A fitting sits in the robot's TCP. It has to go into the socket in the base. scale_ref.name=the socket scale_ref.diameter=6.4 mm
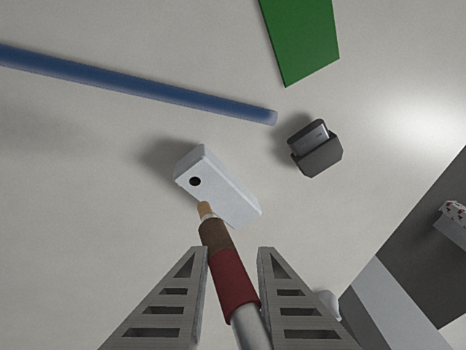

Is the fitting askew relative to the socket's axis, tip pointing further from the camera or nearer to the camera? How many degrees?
Further, 5°

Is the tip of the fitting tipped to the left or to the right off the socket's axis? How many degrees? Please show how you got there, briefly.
Tip at (203, 205)
50 mm back along its center line: (250, 329)
If it were straight, that would be at (208, 348)
The difference has a component of 41.6 px to the right
At about 4.16 px/mm, that's 41.6 / 4.16 = 10.0 mm
Its tail end leans asin(10.0 / 50) = 12° that way, so its tip points to the left
=> Left, 12°

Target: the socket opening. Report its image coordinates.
(194, 181)

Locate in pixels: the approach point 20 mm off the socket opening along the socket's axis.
(194, 207)

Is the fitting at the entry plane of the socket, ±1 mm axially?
No

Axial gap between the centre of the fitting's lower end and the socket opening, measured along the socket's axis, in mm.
21.6 mm

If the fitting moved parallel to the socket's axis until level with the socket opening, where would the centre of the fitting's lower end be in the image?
(202, 178)
